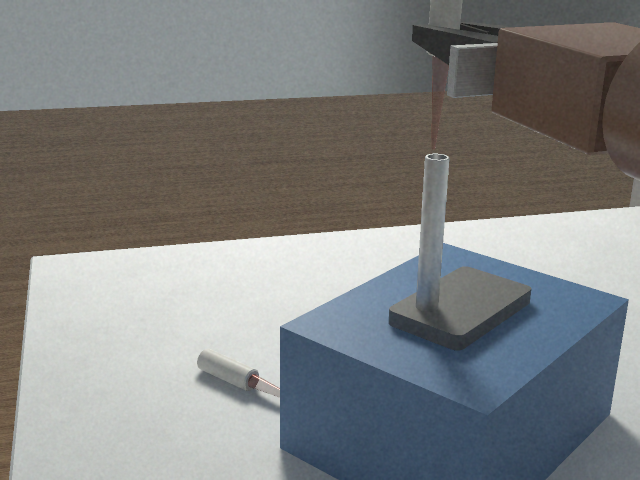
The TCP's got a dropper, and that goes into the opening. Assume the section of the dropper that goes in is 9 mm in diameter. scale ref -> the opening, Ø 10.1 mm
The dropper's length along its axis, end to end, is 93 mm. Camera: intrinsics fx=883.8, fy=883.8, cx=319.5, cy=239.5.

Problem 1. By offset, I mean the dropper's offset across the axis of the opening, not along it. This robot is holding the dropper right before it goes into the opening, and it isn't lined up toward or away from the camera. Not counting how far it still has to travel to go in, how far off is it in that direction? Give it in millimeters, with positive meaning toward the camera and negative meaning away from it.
+8 mm

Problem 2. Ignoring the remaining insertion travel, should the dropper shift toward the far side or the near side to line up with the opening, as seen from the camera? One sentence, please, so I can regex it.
It should shift toward the far side.

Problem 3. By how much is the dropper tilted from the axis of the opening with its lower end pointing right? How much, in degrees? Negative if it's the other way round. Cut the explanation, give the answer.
-1

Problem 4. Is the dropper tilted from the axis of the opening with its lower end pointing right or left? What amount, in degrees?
1° left
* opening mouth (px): x=437, y=156
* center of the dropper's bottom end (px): x=433, y=149
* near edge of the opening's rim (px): x=437, y=159
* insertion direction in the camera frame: [-0.02, 0.93, 0.38]
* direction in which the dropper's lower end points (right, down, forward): [-0.04, 0.92, 0.38]
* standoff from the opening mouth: 6 mm
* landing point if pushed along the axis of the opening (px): x=432, y=161
